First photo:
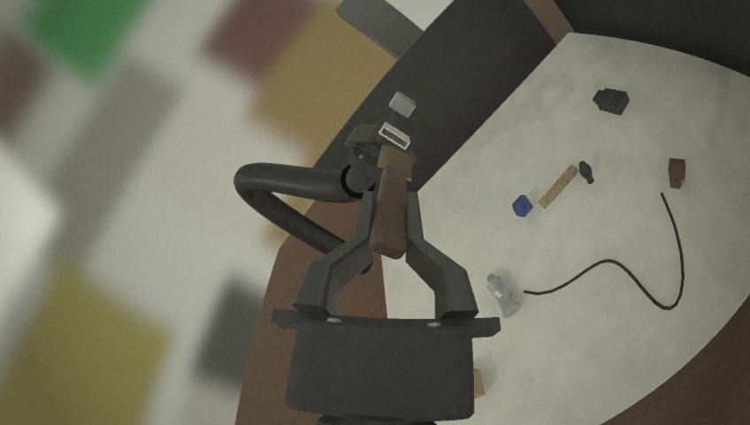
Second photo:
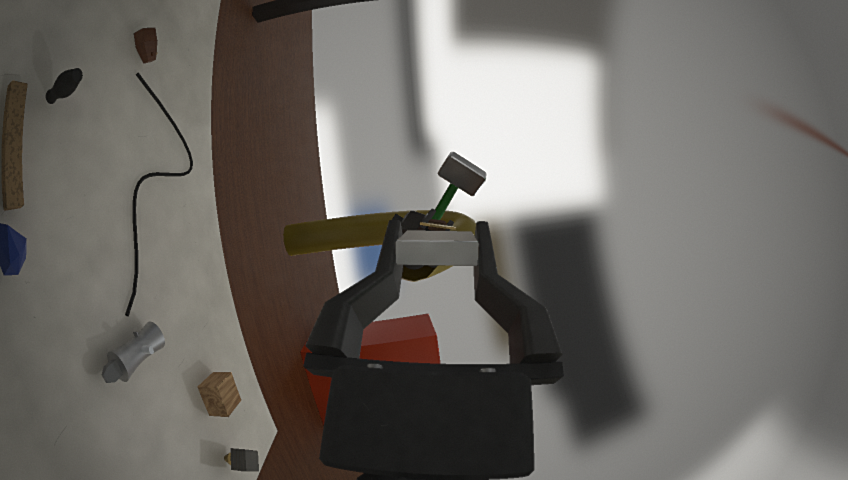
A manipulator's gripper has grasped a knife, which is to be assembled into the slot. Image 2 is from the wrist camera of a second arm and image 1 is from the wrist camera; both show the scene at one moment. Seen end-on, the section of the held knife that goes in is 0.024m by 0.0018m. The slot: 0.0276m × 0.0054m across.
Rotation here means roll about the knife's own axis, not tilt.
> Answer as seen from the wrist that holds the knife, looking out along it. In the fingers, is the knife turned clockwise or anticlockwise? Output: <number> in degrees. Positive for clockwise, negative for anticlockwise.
+25
